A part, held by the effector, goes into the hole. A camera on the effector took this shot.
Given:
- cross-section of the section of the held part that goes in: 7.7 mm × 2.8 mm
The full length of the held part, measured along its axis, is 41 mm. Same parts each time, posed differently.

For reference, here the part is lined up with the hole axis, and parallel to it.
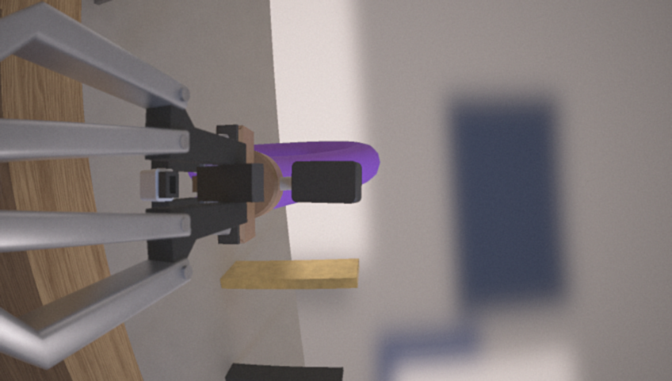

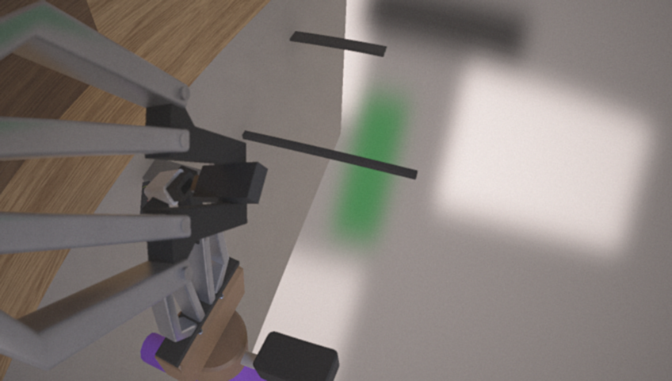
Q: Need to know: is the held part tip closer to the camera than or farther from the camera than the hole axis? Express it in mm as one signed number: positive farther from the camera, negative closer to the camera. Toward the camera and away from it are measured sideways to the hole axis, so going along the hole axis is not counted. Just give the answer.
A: -0.3
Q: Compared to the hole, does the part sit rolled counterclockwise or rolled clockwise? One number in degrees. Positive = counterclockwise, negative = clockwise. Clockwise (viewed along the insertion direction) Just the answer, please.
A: 28
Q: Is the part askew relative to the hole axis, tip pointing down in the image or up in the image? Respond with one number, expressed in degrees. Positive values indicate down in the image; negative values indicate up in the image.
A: -3
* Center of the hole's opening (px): [187, 185]
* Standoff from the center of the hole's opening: 5.4 mm

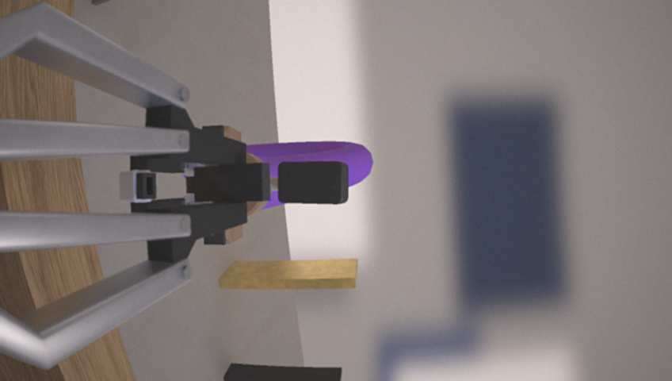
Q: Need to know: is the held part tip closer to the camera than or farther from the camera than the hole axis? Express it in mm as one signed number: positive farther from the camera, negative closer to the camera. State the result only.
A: 2.8
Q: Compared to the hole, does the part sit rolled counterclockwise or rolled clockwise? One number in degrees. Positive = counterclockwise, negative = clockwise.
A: 0
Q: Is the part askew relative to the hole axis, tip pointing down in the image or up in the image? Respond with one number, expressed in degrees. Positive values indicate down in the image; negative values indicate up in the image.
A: 1
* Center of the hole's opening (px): [149, 185]
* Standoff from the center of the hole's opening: 29.0 mm
